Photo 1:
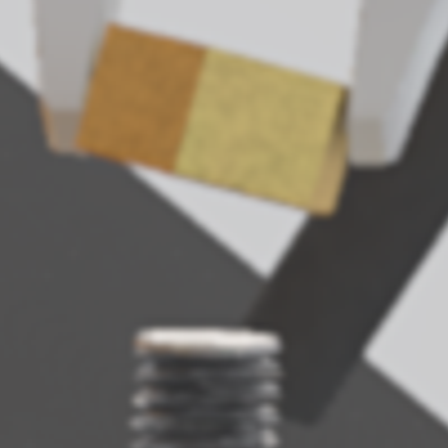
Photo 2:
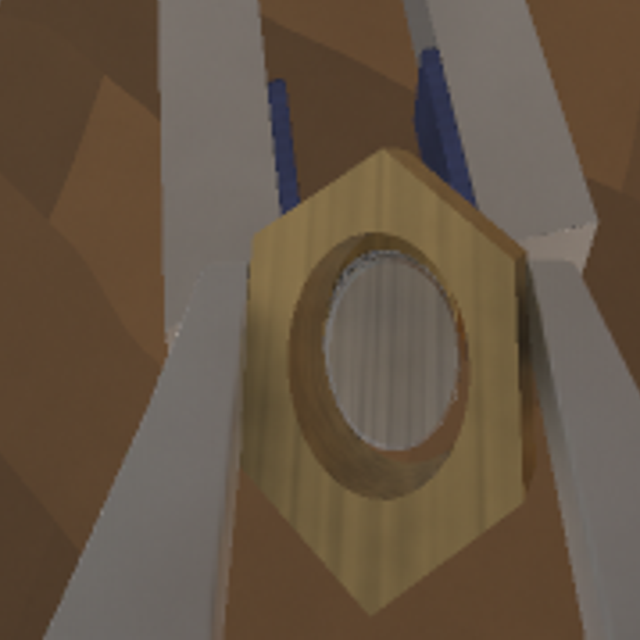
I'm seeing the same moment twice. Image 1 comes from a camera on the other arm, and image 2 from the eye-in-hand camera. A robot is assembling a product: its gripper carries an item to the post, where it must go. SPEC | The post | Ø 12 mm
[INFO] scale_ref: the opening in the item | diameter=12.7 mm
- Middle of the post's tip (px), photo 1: [207, 337]
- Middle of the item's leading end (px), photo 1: [204, 181]
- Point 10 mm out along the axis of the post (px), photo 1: [211, 213]
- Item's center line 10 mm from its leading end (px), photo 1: [237, 60]
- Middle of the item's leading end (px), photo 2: [404, 337]
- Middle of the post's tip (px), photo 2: [393, 350]
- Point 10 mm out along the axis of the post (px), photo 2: [398, 363]
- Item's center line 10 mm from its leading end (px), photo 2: [377, 357]
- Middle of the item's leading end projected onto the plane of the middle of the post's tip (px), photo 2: [397, 323]
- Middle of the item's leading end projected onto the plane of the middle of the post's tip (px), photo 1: [199, 339]
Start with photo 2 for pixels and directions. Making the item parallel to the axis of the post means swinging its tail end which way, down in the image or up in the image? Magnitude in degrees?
2° up
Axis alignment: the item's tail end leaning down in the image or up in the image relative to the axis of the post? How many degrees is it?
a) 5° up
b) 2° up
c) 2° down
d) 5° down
c
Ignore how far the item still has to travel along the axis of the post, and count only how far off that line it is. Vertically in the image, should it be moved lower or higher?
Lower
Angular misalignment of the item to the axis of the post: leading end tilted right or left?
Right
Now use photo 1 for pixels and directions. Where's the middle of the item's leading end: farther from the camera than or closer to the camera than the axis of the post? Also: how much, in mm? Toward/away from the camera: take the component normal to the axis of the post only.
1.5 mm closer
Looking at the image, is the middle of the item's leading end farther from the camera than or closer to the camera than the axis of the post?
Closer
